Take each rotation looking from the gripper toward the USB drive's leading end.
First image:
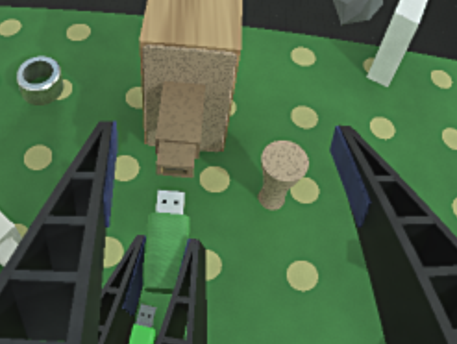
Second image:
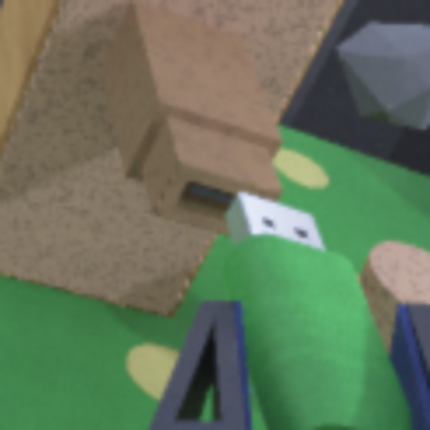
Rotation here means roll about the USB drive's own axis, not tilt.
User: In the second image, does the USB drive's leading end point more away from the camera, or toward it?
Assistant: Away
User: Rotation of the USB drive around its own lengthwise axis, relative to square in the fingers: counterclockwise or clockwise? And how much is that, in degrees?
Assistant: 25.4 degrees clockwise
